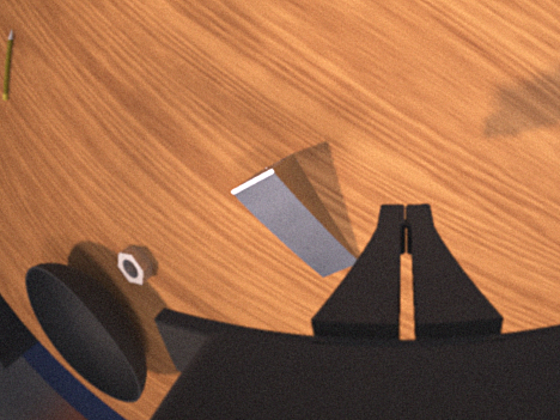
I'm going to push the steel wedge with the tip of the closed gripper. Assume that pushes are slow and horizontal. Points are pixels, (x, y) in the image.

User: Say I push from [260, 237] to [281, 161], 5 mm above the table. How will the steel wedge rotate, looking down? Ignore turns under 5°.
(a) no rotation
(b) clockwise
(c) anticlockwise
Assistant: b
